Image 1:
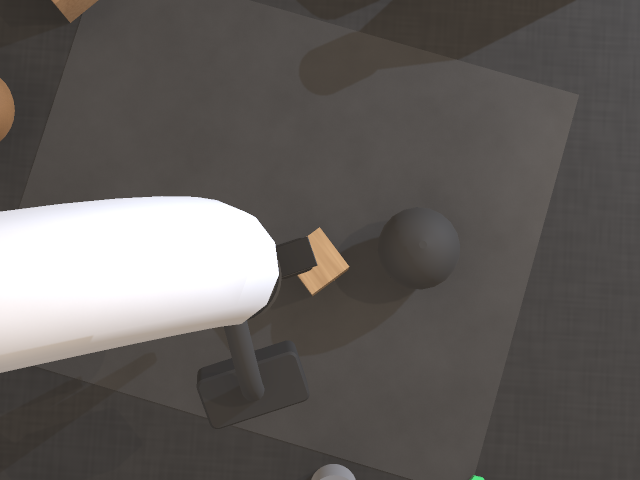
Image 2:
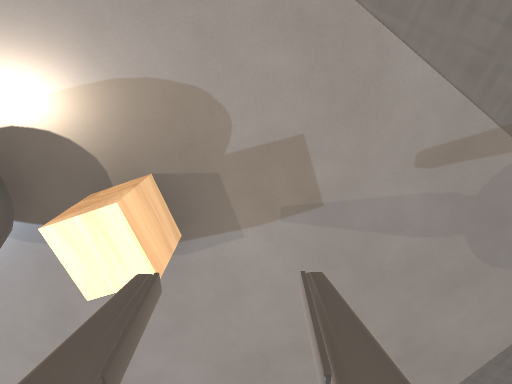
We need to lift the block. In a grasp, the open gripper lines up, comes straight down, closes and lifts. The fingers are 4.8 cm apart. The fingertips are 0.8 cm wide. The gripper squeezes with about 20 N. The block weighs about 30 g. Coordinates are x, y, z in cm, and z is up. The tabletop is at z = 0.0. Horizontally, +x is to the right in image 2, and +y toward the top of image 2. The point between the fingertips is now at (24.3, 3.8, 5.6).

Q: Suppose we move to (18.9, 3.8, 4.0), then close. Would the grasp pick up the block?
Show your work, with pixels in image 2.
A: Open fingertips: (37, 255) and (157, 254)
Their height above the table: 4.0 cm
Way in: clear.
Between the pads: nothing. They close 0.3 cm short of it.
Answer: No.
